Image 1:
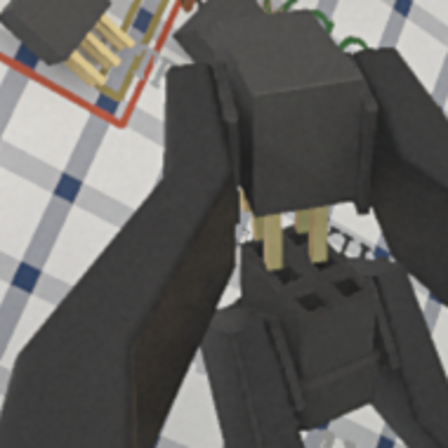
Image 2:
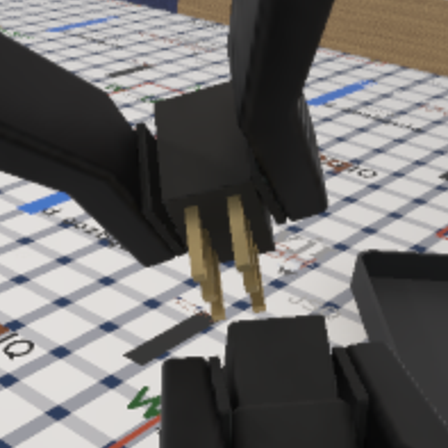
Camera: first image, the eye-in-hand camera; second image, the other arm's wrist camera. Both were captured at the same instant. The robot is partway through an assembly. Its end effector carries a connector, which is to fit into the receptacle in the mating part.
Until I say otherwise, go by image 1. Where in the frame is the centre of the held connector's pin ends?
(281, 231)

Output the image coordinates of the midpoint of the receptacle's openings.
(305, 266)

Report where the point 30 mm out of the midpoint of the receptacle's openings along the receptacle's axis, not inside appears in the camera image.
(309, 138)

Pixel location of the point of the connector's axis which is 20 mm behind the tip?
(282, 141)

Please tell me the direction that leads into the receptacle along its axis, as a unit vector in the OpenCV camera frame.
[0.10, 0.85, 0.52]

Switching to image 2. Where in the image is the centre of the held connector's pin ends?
(230, 294)

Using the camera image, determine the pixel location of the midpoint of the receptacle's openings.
(269, 348)

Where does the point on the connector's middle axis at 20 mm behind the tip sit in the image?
(219, 205)

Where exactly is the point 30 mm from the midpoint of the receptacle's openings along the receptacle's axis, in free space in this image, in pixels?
(249, 211)

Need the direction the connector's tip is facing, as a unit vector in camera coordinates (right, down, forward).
[0.05, 0.91, -0.41]

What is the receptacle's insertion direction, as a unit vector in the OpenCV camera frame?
[0.05, 0.91, -0.41]

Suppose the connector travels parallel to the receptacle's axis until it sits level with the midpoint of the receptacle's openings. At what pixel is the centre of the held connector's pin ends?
(237, 350)

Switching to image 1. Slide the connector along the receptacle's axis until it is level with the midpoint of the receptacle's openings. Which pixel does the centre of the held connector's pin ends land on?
(280, 277)

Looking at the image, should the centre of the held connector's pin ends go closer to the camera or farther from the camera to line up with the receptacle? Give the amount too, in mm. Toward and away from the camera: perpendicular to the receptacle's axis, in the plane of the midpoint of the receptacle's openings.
3.6 mm farther

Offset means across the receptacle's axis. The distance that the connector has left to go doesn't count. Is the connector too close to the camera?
Yes.

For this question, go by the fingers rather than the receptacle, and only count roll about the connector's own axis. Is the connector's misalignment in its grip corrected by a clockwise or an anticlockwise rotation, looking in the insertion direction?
Clockwise

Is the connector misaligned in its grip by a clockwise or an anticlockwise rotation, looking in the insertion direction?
Anticlockwise

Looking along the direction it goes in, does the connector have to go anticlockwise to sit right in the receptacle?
Yes

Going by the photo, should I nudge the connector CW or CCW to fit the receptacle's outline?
Nudge it 14.8° CCW.

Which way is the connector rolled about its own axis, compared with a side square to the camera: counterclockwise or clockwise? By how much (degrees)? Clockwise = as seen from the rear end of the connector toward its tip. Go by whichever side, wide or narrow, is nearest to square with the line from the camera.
17.7 degrees counterclockwise

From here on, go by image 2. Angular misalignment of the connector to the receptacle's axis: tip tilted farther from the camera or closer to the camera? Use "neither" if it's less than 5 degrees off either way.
neither
